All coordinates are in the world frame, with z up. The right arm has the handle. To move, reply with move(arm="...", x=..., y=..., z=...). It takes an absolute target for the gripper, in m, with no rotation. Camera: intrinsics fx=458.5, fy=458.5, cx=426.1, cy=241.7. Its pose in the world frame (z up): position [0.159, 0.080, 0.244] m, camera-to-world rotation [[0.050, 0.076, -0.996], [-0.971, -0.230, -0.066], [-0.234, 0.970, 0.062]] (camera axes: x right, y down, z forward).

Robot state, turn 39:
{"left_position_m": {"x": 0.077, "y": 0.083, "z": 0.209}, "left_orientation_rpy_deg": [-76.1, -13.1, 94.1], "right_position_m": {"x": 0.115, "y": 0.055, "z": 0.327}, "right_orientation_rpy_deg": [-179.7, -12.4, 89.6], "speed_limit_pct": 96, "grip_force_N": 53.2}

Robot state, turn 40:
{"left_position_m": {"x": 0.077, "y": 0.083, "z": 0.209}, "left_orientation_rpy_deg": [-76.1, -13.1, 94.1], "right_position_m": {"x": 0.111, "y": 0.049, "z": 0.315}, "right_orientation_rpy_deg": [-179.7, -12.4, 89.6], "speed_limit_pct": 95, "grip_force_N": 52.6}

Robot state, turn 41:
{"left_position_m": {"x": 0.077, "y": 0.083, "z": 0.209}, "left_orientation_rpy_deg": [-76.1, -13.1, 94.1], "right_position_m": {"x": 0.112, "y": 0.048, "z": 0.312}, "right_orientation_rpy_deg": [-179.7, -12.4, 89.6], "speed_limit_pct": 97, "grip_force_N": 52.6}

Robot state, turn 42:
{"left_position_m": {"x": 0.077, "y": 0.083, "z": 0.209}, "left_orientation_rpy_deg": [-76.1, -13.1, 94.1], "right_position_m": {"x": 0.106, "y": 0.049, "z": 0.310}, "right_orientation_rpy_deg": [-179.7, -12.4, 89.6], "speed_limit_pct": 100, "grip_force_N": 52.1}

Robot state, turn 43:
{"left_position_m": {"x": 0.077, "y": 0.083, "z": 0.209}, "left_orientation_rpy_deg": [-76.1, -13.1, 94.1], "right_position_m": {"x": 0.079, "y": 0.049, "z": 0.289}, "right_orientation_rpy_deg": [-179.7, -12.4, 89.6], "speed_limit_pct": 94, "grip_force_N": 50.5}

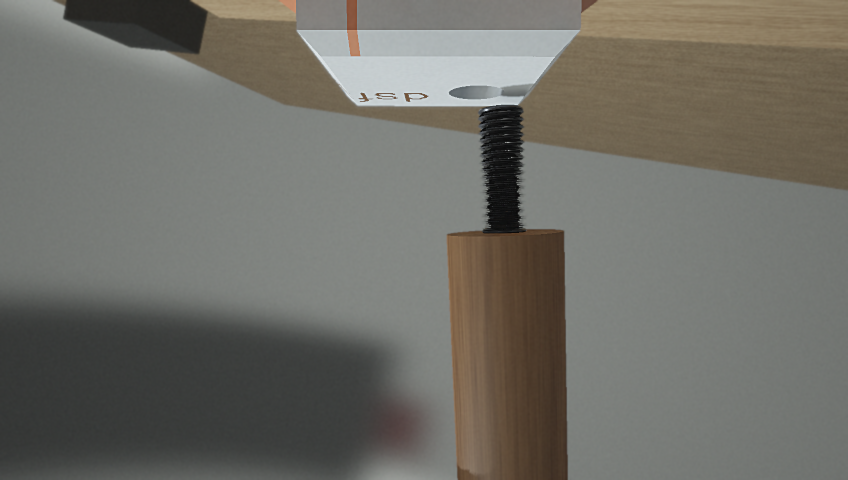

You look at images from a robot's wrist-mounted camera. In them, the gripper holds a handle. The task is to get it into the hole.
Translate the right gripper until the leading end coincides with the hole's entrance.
move(arm="right", x=0.079, y=0.054, z=0.287)
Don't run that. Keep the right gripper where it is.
move(arm="right", x=0.079, y=0.049, z=0.289)
